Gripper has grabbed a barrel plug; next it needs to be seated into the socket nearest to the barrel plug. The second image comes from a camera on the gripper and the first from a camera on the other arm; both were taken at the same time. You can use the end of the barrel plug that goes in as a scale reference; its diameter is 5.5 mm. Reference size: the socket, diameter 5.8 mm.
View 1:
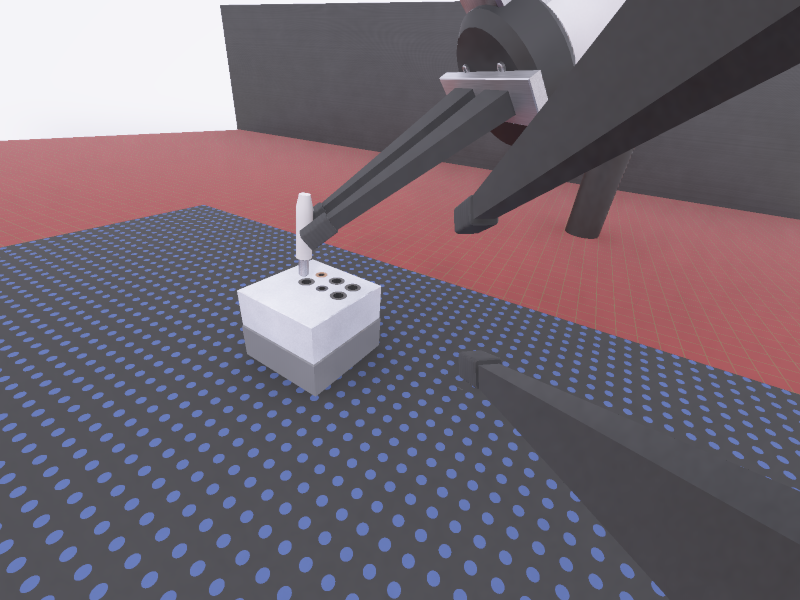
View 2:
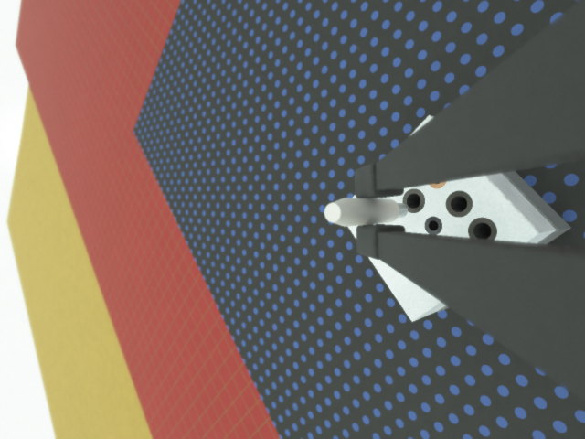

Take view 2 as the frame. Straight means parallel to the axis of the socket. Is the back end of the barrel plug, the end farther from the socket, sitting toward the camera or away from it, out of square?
Toward the camera

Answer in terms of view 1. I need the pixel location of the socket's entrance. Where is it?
x=306, y=281

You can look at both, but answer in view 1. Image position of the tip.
x=303, y=275

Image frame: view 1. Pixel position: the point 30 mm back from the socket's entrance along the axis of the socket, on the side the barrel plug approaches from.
x=303, y=232

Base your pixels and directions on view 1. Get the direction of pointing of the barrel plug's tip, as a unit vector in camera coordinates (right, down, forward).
[-0.15, 0.86, 0.49]

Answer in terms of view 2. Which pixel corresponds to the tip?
x=401, y=210

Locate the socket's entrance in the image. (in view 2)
x=413, y=200

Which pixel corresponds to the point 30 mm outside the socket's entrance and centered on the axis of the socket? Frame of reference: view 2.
x=369, y=200

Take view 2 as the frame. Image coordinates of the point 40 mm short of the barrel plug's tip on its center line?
x=342, y=212

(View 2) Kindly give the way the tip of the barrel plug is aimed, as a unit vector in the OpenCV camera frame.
[0.65, -0.03, 0.76]

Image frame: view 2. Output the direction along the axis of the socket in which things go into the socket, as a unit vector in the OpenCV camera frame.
[0.71, -0.03, 0.71]

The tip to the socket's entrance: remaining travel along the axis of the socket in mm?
6.3 mm

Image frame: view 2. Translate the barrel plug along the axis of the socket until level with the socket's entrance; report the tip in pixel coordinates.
x=410, y=210

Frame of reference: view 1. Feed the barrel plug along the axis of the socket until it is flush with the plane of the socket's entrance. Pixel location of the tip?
x=304, y=284
